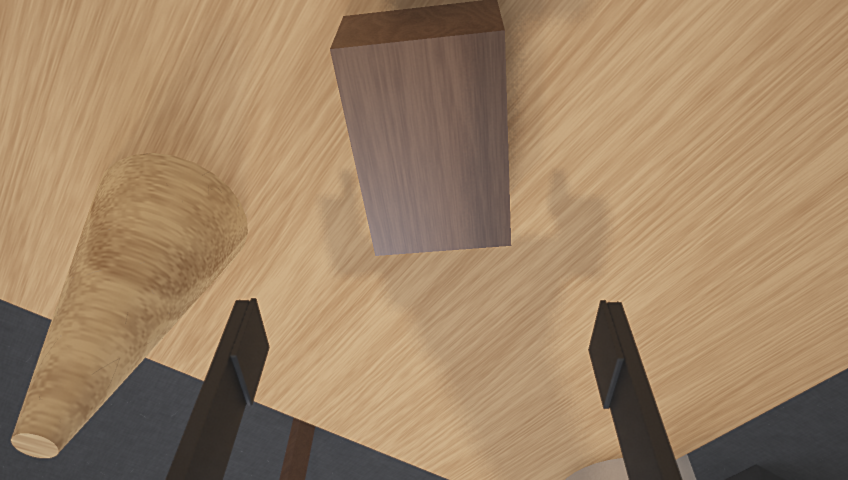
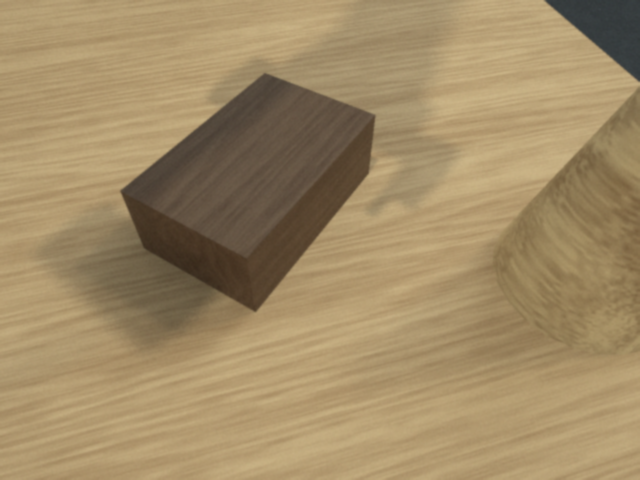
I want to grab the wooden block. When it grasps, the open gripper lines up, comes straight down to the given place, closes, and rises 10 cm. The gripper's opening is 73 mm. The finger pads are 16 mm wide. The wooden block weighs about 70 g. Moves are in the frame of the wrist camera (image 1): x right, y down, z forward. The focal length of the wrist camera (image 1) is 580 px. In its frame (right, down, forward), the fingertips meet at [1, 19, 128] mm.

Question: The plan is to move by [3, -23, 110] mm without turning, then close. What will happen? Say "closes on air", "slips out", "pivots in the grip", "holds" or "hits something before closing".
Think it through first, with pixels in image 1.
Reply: Open fingertips: [345, 228] and [522, 228]
Their height above the table: 4 mm
Way in: clear.
The fingers overlap it by 25 mm from their tips.
They meet a corner or a slope.
That's too steep for friction to hold.
Answer: slips out
